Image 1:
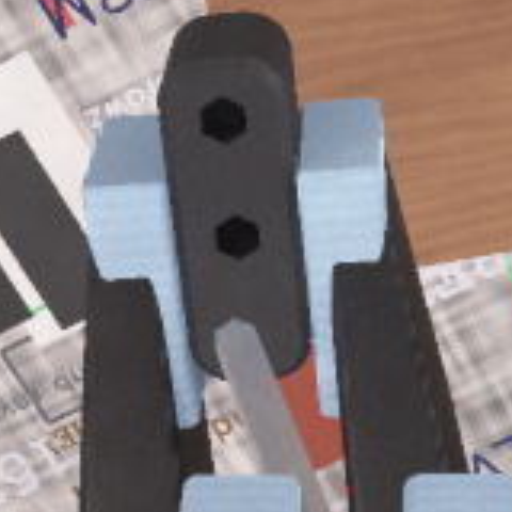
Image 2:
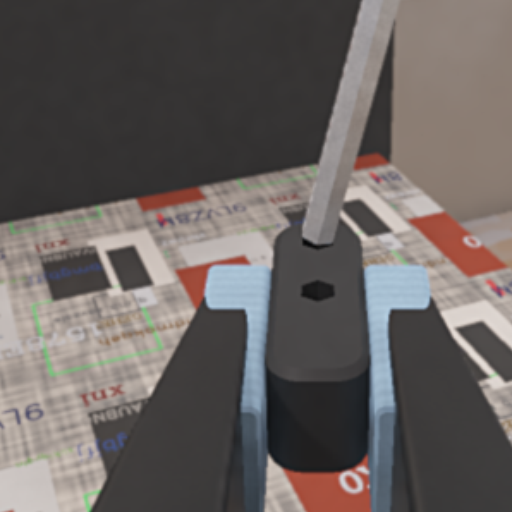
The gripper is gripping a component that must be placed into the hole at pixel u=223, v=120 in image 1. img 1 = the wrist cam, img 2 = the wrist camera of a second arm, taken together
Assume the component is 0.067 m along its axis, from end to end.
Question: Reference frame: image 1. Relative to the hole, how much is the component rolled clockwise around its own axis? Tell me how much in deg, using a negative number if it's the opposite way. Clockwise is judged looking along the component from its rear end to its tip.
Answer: 2
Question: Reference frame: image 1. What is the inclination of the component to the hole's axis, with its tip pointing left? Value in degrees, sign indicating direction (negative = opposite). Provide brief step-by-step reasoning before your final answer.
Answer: Tip at (234, 337)
20 mm back along its center line: (270, 431)
If it were straight, that would be at (221, 440)
The difference has a component of 47.3 px right
At about 10.77 px/mm, that's 47.3 / 10.77 = 4.4 mm
Its rear end leans asin(4.4 / 20) = 13° that way, so its tip points left
So: 13
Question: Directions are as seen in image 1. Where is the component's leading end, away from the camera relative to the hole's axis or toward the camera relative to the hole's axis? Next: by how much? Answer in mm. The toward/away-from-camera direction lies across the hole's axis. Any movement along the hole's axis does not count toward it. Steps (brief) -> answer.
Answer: Image 1: tip at (234, 337), hole at (223, 120)
Image 2: tip at (317, 236), hole at (317, 240)
Let g be the gap along the axis, d the offset away from image 1's camera, and s the offset to the right in image 1
s ≈ 4.6 mm
In image 1 it looks 21.8 mm out along the axis: 0.37 g + 0.93 d - 0.03 s = 21.8
In image 2 it looks 0.5 mm out along the axis: 0.86 g - 0.5 d - 0.13 s = 0.5
Solving: g = 12.2 mm, d = 18.7 mm
So: Away, 18.7 mm
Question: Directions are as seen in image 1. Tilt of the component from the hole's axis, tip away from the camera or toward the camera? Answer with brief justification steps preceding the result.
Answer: Tip at (234, 337)
20 mm back along its center line: (270, 431)
If it were straight, that would be at (221, 440)
The difference has a component of 12.6 px toward the camera
At about 9.27 px/mm, that's 12.6 / 9.27 = 1.4 mm
Its rear end leans asin(1.4 / 20) = 4° that way, so its tip points away from the camera
So: Away
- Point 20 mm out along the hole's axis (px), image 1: (209, 197)
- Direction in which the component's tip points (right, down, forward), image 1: [-0.24, -0.36, 0.90]
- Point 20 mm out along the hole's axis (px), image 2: (317, 123)
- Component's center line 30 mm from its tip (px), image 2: (374, 25)
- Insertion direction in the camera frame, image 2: [0.00, 0.92, 0.39]
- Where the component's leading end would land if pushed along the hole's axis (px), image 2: (317, 314)
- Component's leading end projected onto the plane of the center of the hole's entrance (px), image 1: (241, 284)
